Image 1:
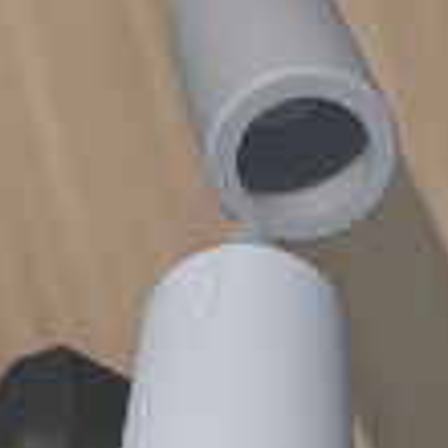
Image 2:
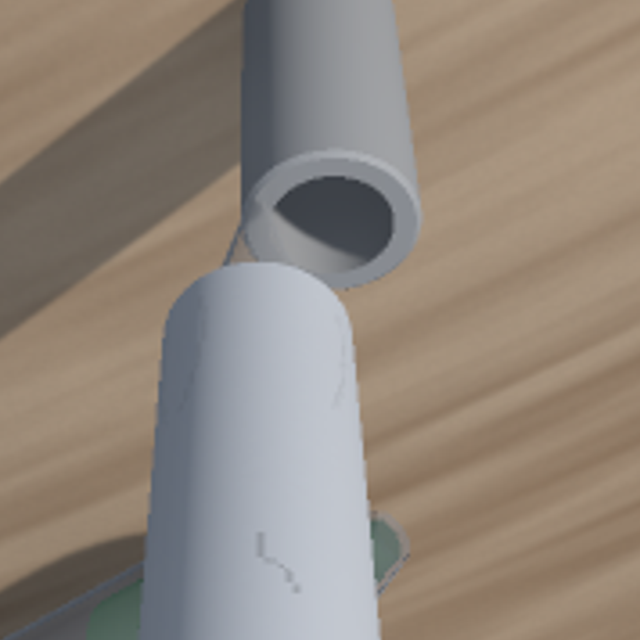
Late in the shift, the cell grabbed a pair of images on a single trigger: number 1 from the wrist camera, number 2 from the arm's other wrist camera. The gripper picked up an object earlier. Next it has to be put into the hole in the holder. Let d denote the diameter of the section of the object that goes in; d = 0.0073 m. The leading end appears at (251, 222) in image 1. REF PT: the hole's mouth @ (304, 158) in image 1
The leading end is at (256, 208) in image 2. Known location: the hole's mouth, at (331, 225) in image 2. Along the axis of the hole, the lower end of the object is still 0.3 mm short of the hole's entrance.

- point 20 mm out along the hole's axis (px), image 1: (362, 302)
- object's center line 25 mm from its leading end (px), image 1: (241, 403)
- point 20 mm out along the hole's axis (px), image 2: (344, 431)
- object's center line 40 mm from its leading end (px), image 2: (259, 602)
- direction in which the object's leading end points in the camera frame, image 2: [0.00, -0.32, 0.95]
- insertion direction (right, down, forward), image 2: [0.00, -0.46, 0.89]
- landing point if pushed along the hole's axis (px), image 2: (256, 206)
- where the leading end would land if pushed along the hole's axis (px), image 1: (250, 220)
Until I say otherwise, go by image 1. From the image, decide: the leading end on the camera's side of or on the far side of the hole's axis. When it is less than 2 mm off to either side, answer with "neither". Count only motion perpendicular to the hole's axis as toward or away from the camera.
far side
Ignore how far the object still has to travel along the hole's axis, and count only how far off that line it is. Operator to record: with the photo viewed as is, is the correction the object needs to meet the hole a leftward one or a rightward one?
Rightward
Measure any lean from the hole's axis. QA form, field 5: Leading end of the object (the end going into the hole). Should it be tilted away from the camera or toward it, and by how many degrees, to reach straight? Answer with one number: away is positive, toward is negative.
-5°
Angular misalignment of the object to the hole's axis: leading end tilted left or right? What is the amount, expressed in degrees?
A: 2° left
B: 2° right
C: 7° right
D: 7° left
C
